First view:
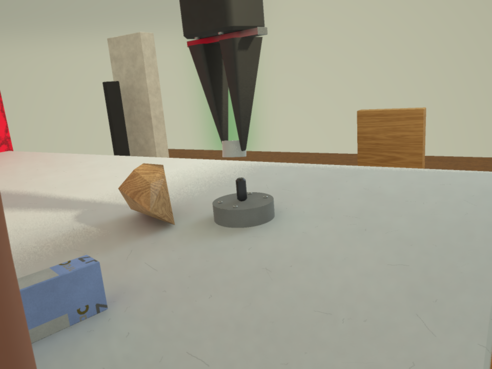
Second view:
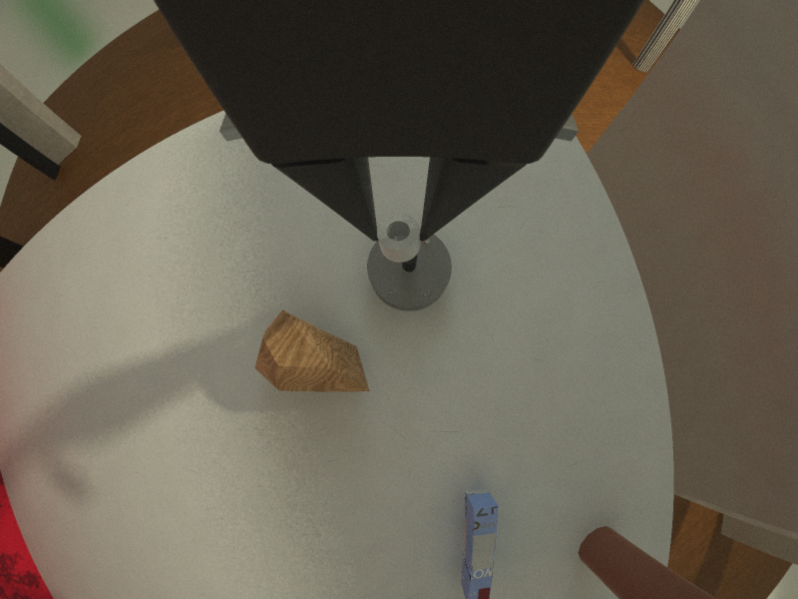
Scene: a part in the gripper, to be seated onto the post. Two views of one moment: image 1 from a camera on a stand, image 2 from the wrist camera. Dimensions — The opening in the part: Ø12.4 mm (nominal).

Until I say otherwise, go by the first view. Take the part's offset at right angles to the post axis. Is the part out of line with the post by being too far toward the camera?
No
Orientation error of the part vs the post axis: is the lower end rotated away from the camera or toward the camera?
Toward
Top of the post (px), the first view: [240, 178]
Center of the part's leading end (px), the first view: [234, 156]
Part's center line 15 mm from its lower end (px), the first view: [233, 141]
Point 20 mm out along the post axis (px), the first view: [238, 157]
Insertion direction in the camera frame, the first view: [0.08, 0.97, 0.24]
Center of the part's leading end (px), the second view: [400, 244]
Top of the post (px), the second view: [409, 255]
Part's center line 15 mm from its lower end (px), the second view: [398, 231]
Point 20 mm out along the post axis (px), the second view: [410, 244]
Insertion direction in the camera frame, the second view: [0.01, 0.19, 0.98]
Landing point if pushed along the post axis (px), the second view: [400, 256]
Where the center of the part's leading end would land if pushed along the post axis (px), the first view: [236, 177]
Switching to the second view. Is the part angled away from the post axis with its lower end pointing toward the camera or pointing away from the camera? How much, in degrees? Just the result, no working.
Toward, 7°
